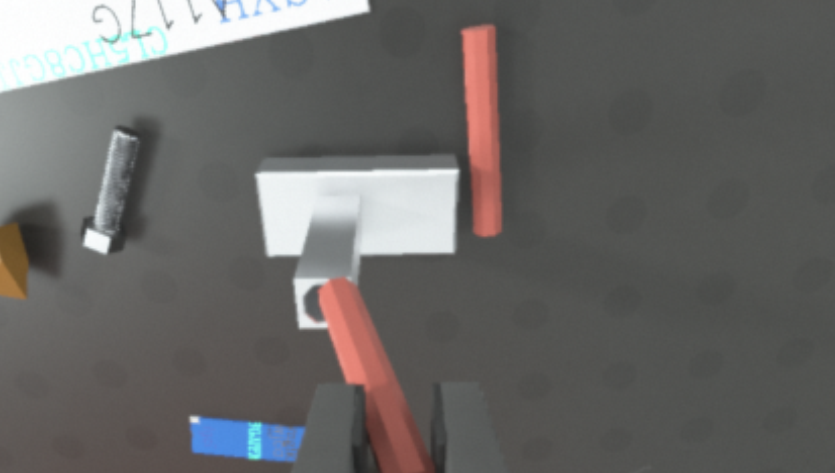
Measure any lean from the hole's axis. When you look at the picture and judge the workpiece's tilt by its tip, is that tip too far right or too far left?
The tip is too far left.
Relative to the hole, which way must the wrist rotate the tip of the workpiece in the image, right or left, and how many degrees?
Right, 17 degrees
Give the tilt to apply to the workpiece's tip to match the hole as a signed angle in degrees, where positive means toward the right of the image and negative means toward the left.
+17°
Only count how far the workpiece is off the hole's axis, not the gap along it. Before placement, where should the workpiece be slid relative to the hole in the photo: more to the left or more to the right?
It should be slid more to the left.
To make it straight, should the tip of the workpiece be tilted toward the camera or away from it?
The tip should be tilted 4° away from the camera.
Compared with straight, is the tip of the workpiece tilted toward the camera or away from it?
The tip is tilted 4° toward the camera.
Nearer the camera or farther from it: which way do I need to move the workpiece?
Farther from it.
